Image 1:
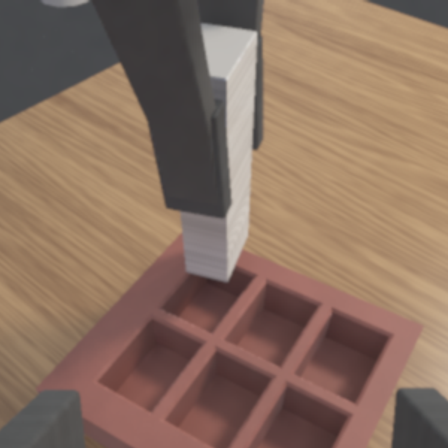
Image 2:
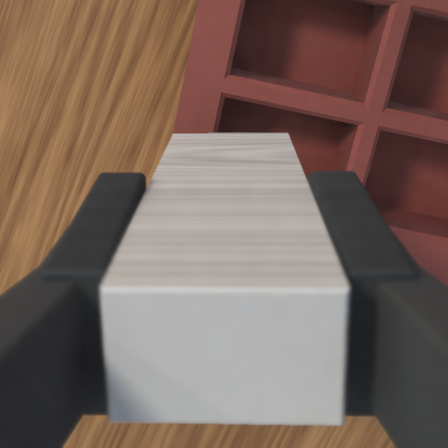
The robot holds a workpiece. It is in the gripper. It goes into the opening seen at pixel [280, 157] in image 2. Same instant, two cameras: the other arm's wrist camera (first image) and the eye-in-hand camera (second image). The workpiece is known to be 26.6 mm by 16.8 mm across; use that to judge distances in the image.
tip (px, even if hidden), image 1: (217, 253)
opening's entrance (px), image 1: (208, 290)
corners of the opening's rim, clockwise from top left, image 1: (205, 254), (254, 275), (211, 331), (159, 306)
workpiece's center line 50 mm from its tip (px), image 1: (215, 139)
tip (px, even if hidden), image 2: (230, 167)
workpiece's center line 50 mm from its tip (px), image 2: (227, 257)
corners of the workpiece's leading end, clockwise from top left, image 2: (175, 134), (286, 133), (285, 199), (177, 199)
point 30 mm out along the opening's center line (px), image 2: (290, 196)
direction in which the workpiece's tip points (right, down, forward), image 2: [0.04, -0.22, 0.97]
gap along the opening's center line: 9 mm
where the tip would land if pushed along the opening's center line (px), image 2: (231, 157)
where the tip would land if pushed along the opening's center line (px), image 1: (218, 269)
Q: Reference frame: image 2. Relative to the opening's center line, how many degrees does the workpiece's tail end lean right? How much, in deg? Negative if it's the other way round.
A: 1
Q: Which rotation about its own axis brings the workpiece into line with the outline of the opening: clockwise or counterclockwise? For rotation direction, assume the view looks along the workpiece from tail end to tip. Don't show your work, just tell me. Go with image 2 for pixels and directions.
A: clockwise
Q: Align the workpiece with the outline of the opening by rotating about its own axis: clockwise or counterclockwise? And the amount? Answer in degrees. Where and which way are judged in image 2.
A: clockwise, 13 degrees
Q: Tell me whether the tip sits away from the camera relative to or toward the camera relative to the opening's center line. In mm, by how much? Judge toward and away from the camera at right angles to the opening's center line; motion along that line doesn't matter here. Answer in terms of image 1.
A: away, 12 mm
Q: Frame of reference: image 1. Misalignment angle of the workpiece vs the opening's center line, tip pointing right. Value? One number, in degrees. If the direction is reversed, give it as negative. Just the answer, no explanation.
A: 0
